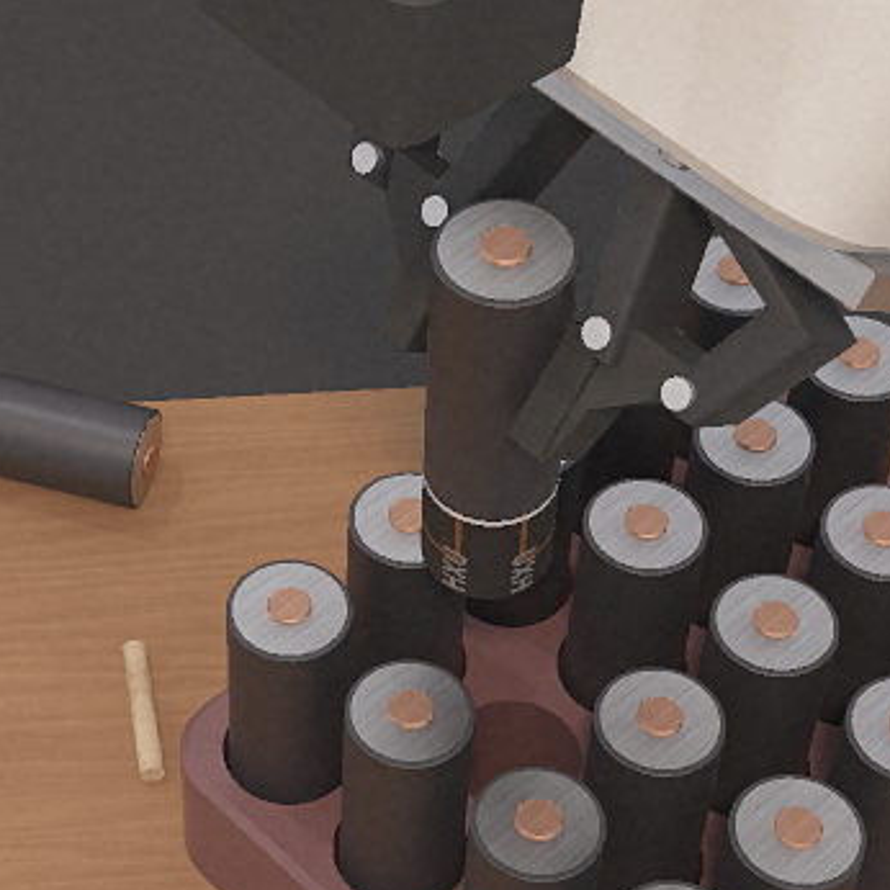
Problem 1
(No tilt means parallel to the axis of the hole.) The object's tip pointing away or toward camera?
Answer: away

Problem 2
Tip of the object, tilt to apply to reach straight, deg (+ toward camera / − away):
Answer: 1.7°

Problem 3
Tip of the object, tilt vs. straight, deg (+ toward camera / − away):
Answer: -1.7°

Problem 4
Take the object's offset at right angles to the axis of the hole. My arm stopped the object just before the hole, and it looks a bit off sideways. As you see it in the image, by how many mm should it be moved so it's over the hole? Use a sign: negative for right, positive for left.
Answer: -8.3 mm

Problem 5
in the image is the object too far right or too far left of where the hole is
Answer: too far left

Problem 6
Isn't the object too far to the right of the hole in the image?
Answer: No
